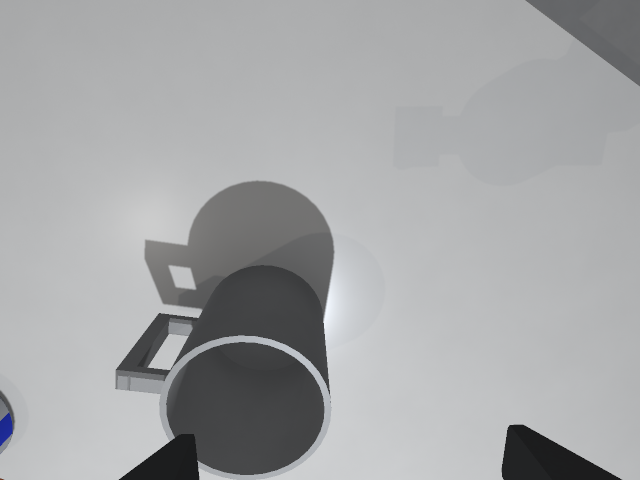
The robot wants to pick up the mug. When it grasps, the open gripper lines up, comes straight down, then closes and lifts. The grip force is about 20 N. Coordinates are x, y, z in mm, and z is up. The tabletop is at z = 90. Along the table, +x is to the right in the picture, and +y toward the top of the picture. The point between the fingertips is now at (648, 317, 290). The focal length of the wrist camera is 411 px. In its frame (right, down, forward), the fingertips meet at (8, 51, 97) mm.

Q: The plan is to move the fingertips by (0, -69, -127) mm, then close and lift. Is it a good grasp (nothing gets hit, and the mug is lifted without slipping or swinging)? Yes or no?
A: Yes

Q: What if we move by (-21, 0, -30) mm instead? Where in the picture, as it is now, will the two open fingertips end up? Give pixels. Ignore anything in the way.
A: (152, 381) and (392, 375)

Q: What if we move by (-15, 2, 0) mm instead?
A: (129, 452) and (441, 443)
